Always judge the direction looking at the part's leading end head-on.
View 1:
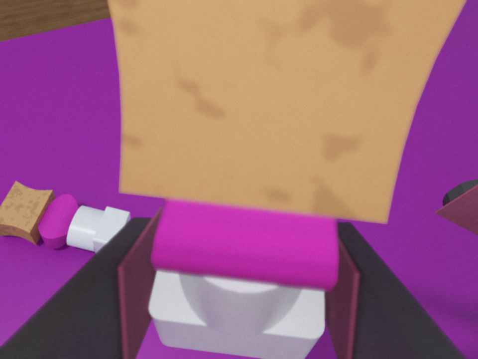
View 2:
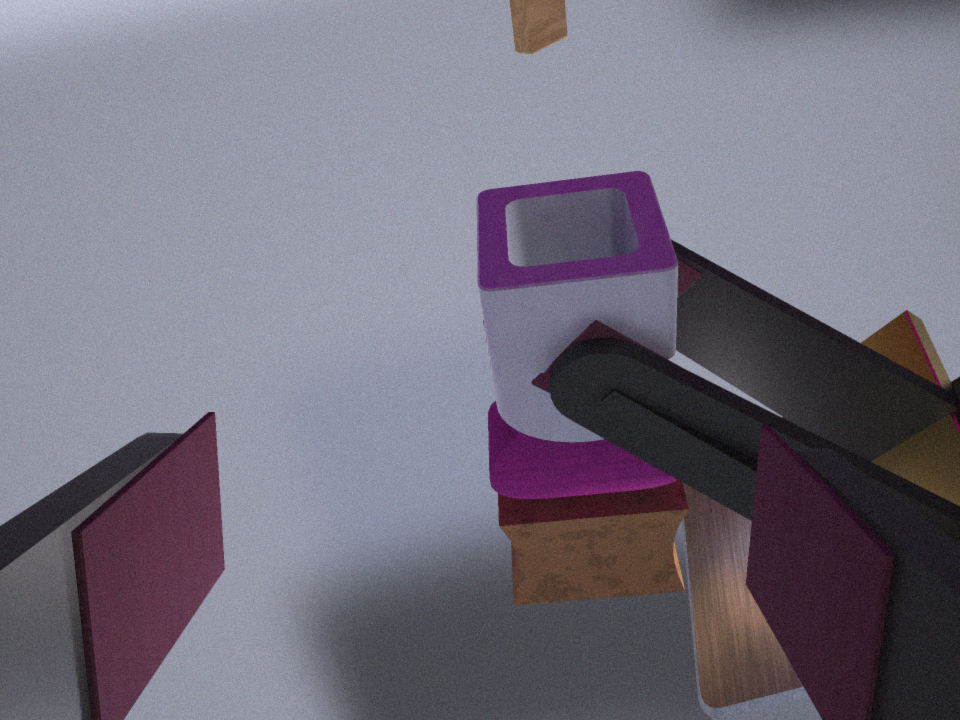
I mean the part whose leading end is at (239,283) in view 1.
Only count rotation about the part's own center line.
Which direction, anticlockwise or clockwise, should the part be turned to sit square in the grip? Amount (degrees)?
clockwise, 4°
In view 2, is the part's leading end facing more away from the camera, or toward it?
toward
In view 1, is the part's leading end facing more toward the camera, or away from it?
away
